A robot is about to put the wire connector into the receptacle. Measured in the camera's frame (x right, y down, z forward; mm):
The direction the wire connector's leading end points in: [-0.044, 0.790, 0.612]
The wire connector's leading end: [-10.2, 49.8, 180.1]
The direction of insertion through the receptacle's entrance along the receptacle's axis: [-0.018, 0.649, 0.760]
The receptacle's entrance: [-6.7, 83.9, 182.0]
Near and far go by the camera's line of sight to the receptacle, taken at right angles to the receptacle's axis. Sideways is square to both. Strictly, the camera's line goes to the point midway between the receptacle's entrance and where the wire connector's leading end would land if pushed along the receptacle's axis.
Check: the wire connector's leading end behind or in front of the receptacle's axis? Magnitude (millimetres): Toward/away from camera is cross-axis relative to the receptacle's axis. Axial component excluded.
behind, 24.9 mm
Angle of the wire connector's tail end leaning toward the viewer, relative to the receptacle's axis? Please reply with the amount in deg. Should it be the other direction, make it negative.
-12
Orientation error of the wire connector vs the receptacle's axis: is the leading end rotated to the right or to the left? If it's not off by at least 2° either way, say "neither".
left
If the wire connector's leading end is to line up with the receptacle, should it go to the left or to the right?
right
